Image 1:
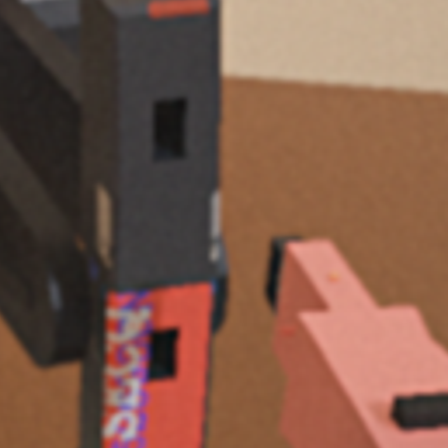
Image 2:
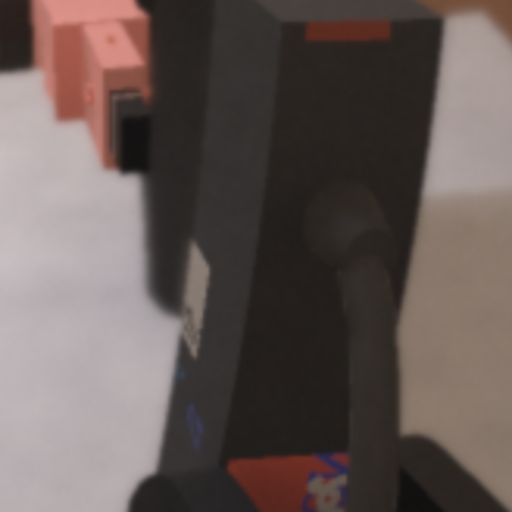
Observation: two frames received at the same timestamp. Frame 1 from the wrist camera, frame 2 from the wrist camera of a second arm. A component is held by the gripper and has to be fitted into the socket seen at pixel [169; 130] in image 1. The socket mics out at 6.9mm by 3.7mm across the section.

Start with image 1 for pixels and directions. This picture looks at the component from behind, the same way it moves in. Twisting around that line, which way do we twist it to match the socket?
Counterclockwise.
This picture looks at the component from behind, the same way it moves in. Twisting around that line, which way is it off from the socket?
Clockwise.
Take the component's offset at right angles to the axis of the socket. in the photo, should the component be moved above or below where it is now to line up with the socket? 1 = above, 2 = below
1
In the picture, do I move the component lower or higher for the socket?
Move it higher in the picture.
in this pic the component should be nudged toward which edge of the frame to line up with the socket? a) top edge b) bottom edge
a
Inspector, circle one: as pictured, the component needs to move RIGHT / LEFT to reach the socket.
Left
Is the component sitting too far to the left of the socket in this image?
No
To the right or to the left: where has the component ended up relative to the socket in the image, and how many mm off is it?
To the right, 7.3 mm
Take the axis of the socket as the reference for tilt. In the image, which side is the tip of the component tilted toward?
Right
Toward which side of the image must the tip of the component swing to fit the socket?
Left
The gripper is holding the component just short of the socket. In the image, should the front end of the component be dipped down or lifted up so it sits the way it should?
up
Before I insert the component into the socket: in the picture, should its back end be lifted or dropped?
Dropped
